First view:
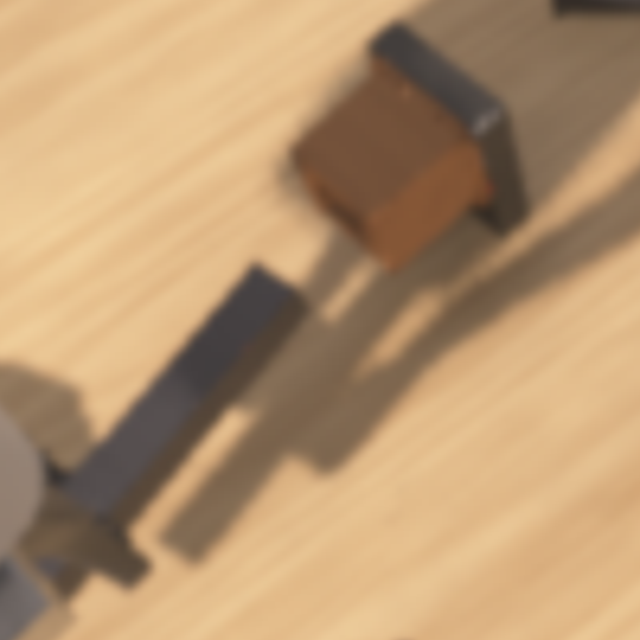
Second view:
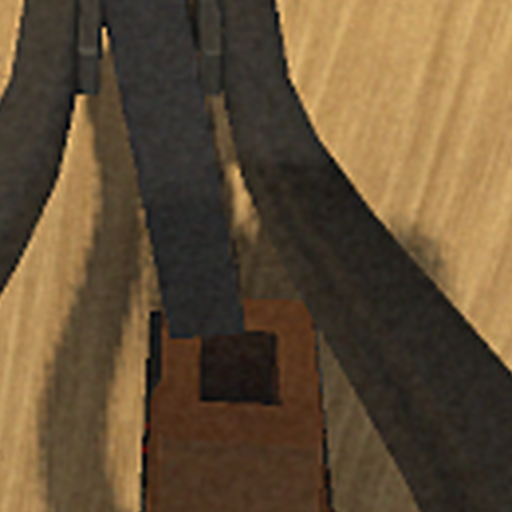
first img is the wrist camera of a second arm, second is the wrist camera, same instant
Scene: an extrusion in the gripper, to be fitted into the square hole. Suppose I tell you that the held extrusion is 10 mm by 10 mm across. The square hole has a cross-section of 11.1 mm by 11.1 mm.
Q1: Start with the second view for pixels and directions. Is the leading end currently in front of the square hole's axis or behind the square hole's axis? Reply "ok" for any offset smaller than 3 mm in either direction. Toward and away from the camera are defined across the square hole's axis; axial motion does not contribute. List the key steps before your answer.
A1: The second view: leading end at [205, 302], square hole at [239, 365]
The first view: leading end at [283, 285], square hole at [341, 213]
Let g be the gap along the axis, d the offset away from the second view's camera, and s the offset to the right in the second view
s ≈ -4.8 mm
In the second view it looks 6.8 mm out along the axis: 0.6 g + 0.8 d + 0.02 s = 6.8
In the first view it looks 15.3 mm out along the axis: 0.98 g + 0.17 d + 0.09 s = 15.3
Solving: g = 16.7 mm, d = -3.9 mm
Final answer: in front

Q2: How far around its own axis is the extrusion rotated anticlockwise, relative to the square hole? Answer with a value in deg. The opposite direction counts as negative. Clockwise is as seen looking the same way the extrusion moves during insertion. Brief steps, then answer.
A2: Across its leading end, its midline runs from [168, 306] to [242, 298]
Matched to the square hole, that would run from [168, 304] to [242, 300]
So it's rolled about 3° anticlockwise
Final answer: 3

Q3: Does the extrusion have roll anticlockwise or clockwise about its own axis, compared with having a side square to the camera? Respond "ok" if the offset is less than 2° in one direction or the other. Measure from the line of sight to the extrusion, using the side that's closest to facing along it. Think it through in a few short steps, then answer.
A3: Across its leading end, its midline runs from [168, 306] to [242, 298]
Square to the camera, that would run from [168, 309] to [242, 295]
So it's rolled about 7° clockwise
Final answer: clockwise

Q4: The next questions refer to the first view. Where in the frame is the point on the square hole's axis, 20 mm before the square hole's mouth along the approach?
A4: [255, 290]

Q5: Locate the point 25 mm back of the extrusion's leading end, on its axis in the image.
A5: [185, 402]

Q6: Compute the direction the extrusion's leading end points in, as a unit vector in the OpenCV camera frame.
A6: [0.57, -0.75, 0.33]

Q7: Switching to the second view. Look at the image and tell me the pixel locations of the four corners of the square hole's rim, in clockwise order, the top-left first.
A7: [199, 328], [276, 332], [281, 405], [199, 401]

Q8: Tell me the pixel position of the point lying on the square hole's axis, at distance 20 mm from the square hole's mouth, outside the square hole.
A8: [242, 262]

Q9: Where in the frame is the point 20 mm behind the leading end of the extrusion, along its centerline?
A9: [184, 189]

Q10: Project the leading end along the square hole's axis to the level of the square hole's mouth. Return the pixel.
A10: [203, 388]

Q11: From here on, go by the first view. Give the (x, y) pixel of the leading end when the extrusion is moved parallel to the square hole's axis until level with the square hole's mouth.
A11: [356, 219]
